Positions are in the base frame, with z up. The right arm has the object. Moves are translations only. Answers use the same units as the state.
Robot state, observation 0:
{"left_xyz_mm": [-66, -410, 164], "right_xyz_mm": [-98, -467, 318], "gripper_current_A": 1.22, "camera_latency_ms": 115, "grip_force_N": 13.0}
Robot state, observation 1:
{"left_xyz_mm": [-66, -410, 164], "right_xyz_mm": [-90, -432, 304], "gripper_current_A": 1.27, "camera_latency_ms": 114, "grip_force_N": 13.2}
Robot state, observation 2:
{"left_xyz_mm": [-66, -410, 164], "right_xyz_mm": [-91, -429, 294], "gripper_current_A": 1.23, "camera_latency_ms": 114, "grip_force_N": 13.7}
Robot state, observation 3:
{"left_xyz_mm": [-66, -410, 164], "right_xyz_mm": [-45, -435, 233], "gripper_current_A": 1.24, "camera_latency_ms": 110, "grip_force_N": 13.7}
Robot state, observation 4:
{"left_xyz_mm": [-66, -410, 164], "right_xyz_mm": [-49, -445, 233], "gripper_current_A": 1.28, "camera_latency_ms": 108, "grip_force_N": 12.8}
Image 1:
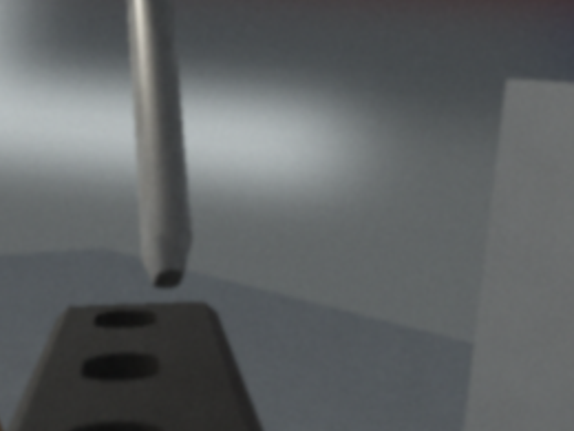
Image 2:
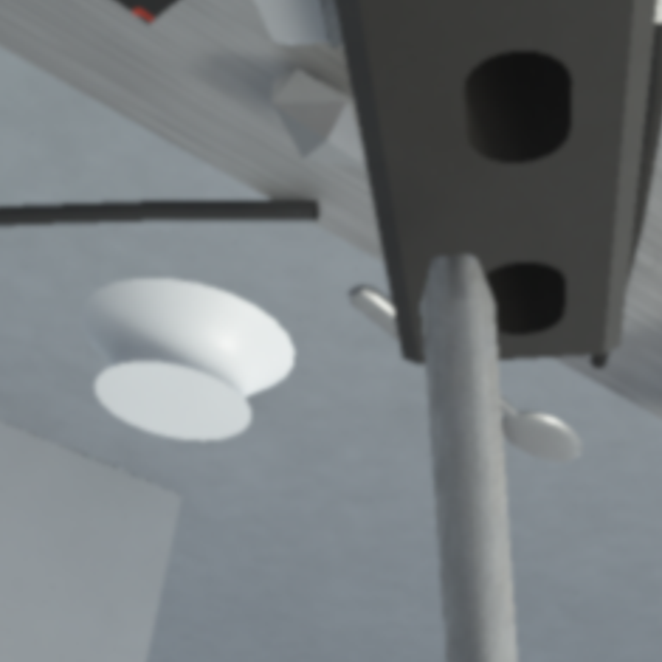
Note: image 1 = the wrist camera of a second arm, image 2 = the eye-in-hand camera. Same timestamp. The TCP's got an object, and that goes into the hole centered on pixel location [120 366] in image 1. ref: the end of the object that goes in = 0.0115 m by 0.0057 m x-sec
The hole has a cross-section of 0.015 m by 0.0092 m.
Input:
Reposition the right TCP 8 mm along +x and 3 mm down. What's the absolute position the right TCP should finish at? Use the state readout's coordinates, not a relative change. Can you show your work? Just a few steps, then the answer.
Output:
Now at [-49, -445, 233]
Move by [8, 0, -3]
x: -49 + 8 = -41
y: -445 + 0 = -445
z: 233 - 3 = 230
=> [-41, -445, 230]
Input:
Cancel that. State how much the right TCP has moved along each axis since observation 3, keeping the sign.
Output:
[-4, -10, 0]
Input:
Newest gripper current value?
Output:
1.28 A
